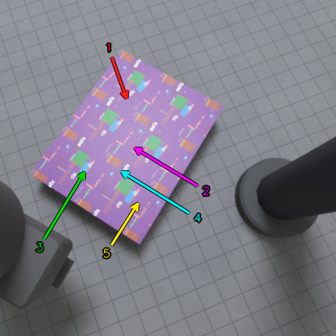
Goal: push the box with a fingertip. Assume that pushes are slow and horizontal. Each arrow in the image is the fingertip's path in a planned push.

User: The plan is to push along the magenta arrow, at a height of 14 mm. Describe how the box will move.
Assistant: It slides along with almost no turn.
